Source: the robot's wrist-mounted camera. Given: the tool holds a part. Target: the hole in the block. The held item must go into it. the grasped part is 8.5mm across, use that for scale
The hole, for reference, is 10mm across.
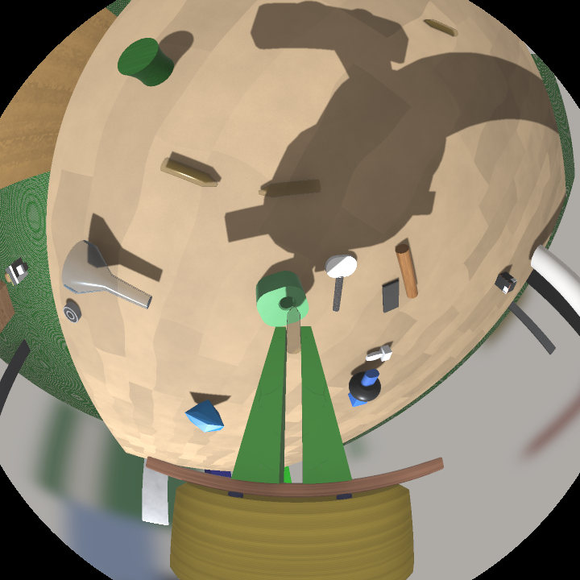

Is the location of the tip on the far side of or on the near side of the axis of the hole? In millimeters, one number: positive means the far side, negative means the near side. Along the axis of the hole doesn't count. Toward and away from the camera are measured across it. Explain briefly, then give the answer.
Tip at (293, 306), hole at (287, 303)
Gap along the axis ≈ 0.3 mm
Pushed straight in, it lands at (293, 306)
Its miss has a component of 4.3 px to the far side
Scale that way ≈ 1.14 px/mm
Offset = 4.3 / 1.14 = 3.8 mm
Answer: 3.8
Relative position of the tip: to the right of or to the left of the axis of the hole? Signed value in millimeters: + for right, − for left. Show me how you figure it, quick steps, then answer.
Tip at (293, 306), hole at (287, 303)
Gap along the axis ≈ 0.3 mm
Pushed straight in, it lands at (293, 306)
Its miss has a component of 5.4 px right
Scale that way ≈ 1.49 px/mm
Offset = 5.4 / 1.49 = 3.6 mm
Answer: 3.6
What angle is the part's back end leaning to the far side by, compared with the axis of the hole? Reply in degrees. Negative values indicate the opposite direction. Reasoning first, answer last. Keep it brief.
If it were straight, the part would be seen about 41° from end-on
It's seen about 44° from end-on
Its back end leans 44 - 41 = 3° to the far side, so its tip points to the near side
Answer: 3
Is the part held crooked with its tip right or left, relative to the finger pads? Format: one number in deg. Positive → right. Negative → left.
0
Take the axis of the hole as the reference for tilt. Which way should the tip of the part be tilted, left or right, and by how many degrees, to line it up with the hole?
Left, 11 degrees
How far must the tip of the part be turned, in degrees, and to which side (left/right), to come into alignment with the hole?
11 degrees, left
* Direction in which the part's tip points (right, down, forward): [0.01, -0.64, 0.77]
